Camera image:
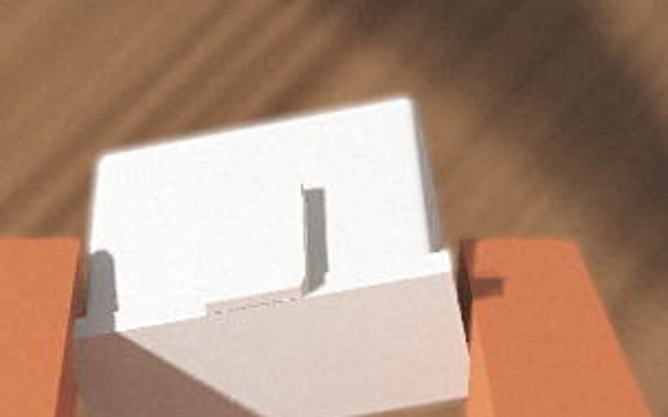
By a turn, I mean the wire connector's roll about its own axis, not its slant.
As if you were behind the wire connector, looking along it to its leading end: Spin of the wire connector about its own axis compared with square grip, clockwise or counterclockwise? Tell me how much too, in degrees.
counterclockwise, 13°

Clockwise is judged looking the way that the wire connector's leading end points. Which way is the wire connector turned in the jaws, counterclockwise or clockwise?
counterclockwise

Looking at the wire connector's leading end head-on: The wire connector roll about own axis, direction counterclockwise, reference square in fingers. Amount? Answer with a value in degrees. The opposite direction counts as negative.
-13
